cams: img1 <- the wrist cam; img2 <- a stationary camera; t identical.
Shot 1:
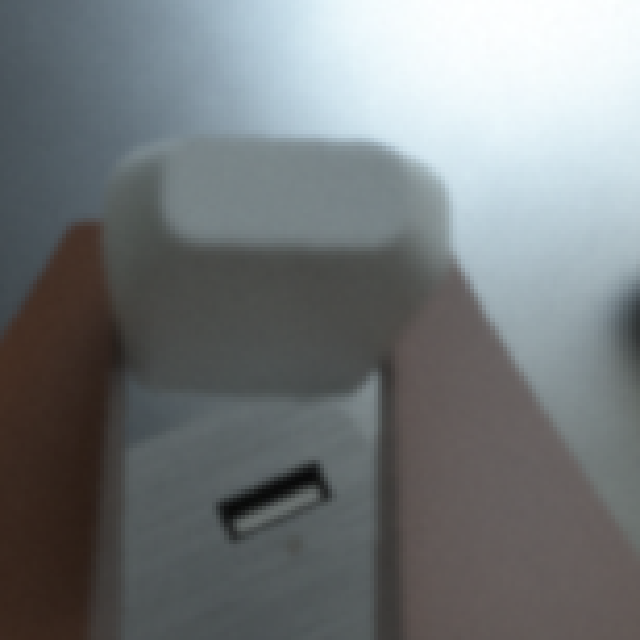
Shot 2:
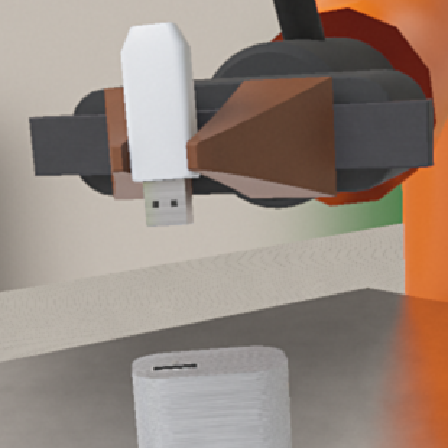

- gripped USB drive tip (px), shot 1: (242, 372)
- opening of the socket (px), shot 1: (274, 501)
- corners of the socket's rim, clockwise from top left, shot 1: (213, 503), (317, 458), (335, 498), (230, 544)
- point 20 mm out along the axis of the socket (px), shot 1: (278, 465)
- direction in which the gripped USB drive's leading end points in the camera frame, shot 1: [-0.03, 0.21, 0.98]
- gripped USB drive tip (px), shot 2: (170, 225)
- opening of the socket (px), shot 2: (175, 367)
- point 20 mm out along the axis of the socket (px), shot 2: (169, 296)
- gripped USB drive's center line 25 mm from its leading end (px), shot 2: (162, 128)
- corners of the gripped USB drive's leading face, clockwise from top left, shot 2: (146, 227), (153, 225), (194, 223), (187, 224)
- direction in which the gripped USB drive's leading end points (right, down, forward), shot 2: [0.07, 0.97, 0.21]
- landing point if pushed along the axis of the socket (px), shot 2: (181, 371)
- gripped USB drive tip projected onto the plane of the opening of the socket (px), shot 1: (243, 464)
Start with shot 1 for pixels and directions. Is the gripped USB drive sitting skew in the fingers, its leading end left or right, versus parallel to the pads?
left
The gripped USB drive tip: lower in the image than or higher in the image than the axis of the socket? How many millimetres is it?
4 mm higher
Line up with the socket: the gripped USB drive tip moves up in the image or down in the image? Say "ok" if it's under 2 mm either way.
down
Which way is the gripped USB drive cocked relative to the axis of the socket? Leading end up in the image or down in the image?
up
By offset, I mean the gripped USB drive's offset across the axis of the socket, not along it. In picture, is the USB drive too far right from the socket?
No
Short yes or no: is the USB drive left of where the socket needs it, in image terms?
Yes
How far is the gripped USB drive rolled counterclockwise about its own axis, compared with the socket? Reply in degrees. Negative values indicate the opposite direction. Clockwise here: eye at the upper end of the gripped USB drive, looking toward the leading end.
-25
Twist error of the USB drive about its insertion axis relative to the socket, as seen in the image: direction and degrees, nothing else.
clockwise 25°
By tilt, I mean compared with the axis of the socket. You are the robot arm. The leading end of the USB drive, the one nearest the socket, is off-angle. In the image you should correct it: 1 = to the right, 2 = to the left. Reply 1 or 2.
1
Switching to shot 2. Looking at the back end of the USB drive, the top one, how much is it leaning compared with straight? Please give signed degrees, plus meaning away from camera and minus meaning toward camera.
+5°
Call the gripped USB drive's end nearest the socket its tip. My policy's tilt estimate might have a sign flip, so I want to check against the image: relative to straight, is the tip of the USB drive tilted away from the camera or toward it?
The tip is tilted toward the camera.
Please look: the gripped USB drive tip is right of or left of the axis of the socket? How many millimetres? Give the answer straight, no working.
2 mm right
